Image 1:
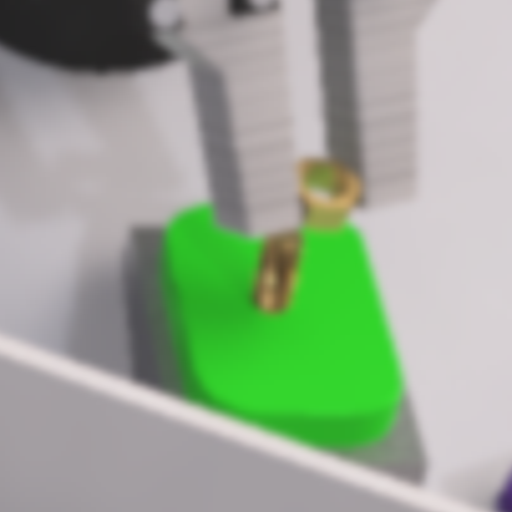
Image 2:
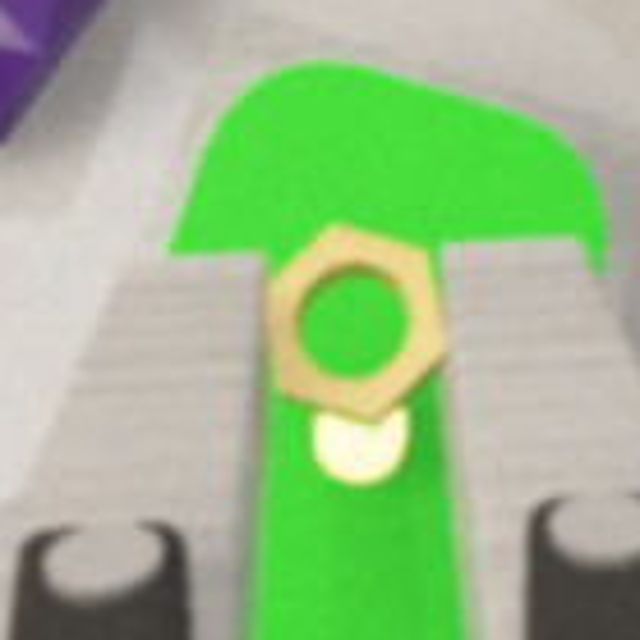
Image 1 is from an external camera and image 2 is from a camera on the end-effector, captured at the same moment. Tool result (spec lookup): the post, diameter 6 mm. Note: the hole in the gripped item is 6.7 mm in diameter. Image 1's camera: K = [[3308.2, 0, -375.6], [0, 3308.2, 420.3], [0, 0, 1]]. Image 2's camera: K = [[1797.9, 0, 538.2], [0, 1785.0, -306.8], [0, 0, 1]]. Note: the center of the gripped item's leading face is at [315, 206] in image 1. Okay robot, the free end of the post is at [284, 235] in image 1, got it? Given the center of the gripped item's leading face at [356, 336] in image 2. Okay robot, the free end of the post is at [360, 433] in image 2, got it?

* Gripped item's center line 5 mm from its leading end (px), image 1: [325, 182]
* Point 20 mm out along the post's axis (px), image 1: [307, 127]
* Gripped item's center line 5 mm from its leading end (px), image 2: [353, 320]
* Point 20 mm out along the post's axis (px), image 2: [361, 444]
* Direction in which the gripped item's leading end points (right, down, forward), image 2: [-0.05, 0.49, 0.87]
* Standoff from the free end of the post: 9.7 mm
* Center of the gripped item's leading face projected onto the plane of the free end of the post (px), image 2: [356, 339]
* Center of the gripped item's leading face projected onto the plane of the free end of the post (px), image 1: [304, 258]

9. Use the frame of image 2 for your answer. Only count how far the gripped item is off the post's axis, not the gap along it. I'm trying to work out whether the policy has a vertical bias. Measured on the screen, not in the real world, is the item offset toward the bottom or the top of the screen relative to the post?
Top

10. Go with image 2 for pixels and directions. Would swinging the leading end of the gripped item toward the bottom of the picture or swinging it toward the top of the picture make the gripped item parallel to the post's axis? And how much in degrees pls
Up, 8°

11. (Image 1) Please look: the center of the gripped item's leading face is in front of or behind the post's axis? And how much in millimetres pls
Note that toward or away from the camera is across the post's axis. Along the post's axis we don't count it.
In front, 4.5 mm

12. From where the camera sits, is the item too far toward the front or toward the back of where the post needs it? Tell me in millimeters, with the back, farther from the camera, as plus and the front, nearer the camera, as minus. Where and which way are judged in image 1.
-4.5 mm
